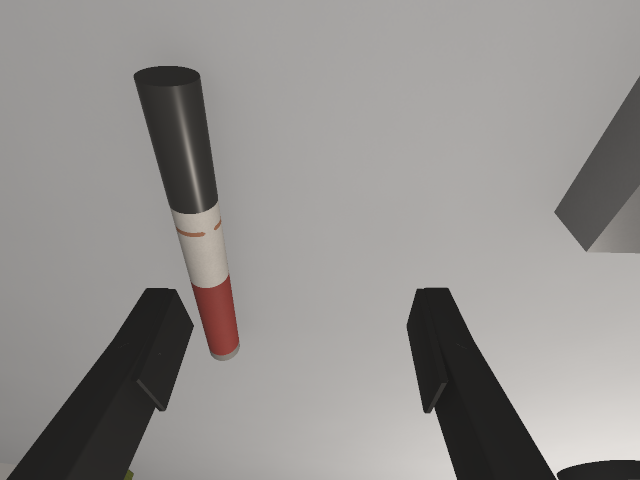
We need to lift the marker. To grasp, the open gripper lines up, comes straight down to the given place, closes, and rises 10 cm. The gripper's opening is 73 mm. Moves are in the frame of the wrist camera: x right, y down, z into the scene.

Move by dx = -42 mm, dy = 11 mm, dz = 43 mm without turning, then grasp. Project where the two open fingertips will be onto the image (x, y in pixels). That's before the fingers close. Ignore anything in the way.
(131, 313) and (291, 313)

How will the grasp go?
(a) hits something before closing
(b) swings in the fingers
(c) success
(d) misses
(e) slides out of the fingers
e
